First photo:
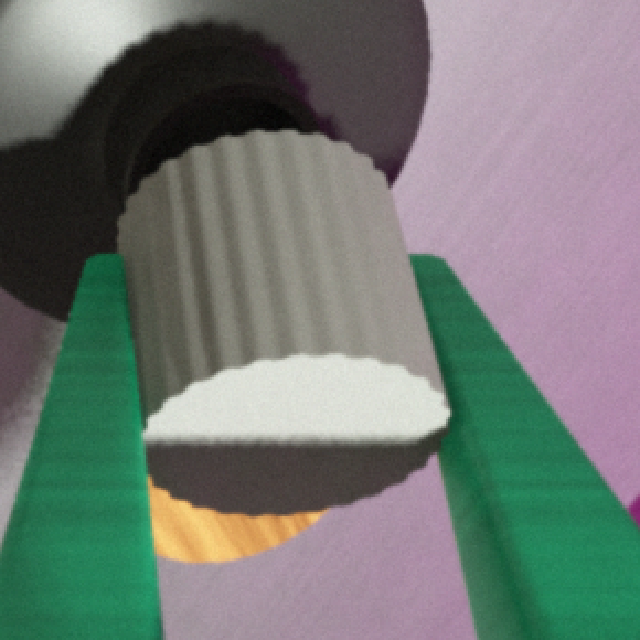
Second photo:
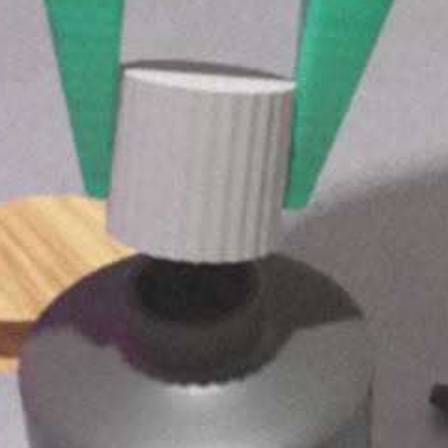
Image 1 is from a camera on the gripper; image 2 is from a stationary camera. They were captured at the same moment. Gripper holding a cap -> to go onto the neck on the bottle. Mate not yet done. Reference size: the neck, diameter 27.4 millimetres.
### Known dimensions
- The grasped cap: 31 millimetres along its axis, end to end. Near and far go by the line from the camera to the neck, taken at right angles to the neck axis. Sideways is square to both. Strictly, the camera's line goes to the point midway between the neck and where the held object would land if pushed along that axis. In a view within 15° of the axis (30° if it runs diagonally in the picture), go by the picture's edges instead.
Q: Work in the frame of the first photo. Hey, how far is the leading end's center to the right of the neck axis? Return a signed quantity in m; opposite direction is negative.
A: -0.001
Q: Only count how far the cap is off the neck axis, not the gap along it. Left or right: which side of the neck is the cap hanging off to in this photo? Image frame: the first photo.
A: left
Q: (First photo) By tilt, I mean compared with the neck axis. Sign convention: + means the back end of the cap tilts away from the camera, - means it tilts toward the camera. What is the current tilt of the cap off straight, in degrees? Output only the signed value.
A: +10.0
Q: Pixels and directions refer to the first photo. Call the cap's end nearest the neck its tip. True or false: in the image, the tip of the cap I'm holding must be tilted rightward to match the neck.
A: False
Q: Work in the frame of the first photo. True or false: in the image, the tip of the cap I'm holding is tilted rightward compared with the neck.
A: True
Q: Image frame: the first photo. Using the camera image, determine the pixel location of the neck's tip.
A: x=227, y=178
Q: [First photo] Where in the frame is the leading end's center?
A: x=253, y=226
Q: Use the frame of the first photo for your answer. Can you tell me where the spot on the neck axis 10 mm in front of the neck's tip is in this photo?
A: x=255, y=216
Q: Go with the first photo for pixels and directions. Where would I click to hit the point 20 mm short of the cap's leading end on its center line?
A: x=276, y=361
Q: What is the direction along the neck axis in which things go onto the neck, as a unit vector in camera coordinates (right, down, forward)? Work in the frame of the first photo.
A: [-0.17, -0.54, 0.82]
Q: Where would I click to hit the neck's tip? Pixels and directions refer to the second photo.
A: x=193, y=282
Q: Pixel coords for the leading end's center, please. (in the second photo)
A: x=192, y=234
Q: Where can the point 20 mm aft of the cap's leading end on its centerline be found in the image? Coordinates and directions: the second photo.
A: x=202, y=131
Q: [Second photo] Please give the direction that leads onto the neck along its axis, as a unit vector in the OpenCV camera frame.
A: [0.00, 0.84, 0.54]
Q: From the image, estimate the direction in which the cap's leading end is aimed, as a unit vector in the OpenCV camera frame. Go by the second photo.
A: [-0.11, 0.97, 0.22]
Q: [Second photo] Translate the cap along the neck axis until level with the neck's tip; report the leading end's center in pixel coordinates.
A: x=195, y=279
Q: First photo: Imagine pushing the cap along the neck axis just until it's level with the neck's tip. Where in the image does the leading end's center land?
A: x=223, y=185
